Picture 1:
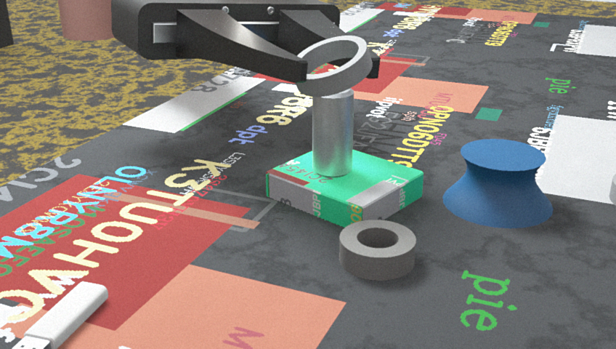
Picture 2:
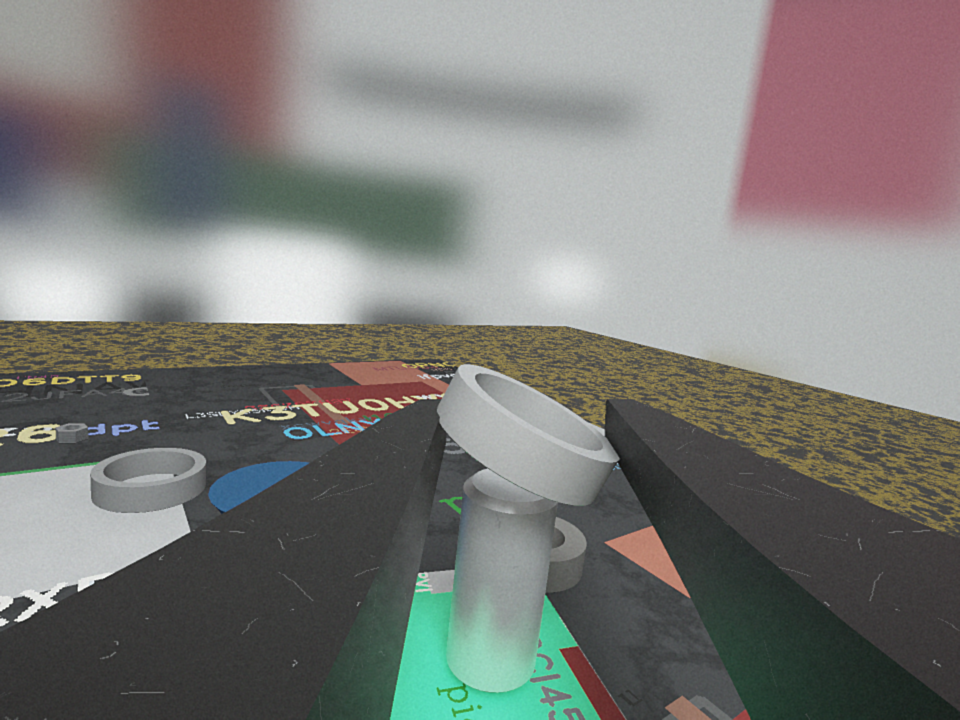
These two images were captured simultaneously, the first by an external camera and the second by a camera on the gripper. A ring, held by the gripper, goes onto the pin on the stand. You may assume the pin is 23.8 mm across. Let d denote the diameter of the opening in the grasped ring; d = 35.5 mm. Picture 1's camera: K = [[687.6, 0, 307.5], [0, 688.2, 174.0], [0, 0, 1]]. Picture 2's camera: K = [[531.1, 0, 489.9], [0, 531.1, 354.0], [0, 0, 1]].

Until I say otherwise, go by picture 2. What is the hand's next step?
Swing the ring's top 21.7 deg left and 2.4 deg towards the camera, pivoting on its leading end. Then slide it straight on.
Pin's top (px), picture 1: [333, 88]
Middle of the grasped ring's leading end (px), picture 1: [334, 74]
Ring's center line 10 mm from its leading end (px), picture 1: [328, 59]
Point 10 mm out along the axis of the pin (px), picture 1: [333, 71]
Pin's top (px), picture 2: [511, 483]
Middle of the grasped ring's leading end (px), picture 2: [515, 450]
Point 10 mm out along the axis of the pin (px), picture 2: [516, 445]
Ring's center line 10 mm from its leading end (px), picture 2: [535, 416]
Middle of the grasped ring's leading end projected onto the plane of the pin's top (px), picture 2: [511, 481]
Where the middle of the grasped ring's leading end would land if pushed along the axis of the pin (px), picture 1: [334, 89]
